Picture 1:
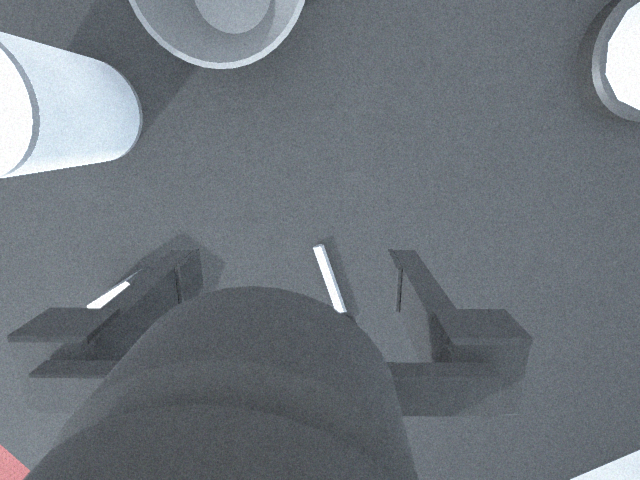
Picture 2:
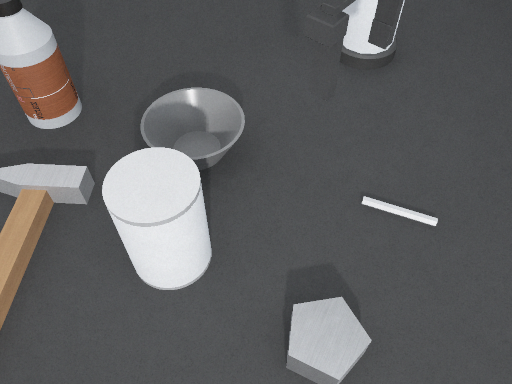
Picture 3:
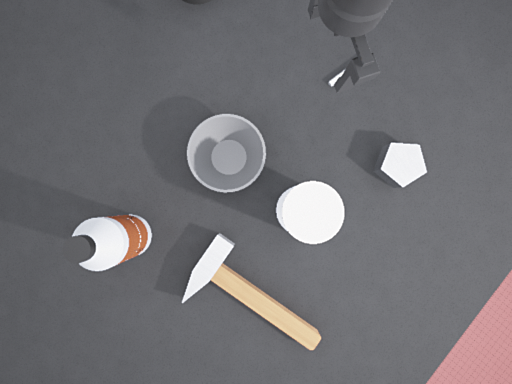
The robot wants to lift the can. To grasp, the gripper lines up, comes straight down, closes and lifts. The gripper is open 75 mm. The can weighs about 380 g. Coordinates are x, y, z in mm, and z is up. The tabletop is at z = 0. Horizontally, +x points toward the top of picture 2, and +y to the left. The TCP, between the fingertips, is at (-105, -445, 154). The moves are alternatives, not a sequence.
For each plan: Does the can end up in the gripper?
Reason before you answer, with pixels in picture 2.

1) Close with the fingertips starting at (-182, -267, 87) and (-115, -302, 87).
Open fingertips: (130, 194) and (182, 136)
Their height above the table: 87 mm
Way in: a finger hits the can at (131, 181).
Answer: No.

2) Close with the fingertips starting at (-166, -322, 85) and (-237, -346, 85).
Open fingertips: (200, 180) and (224, 255)
Their height above the table: 85 mm
Way in: a finger hits the can at (190, 162).
Answer: No.
